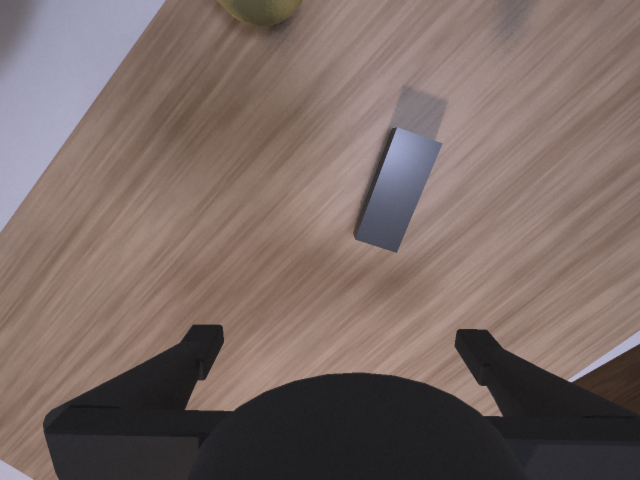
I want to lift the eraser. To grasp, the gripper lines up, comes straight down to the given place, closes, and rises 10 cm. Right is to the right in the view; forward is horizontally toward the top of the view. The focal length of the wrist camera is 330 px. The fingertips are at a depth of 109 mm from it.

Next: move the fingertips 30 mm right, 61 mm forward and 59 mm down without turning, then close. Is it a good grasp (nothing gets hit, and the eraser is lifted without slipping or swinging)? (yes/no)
yes

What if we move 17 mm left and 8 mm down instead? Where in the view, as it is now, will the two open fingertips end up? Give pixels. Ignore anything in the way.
[182, 320] and [396, 324]

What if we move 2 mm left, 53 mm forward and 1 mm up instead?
[201, 171] and [471, 175]

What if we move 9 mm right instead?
[251, 334] and [482, 338]
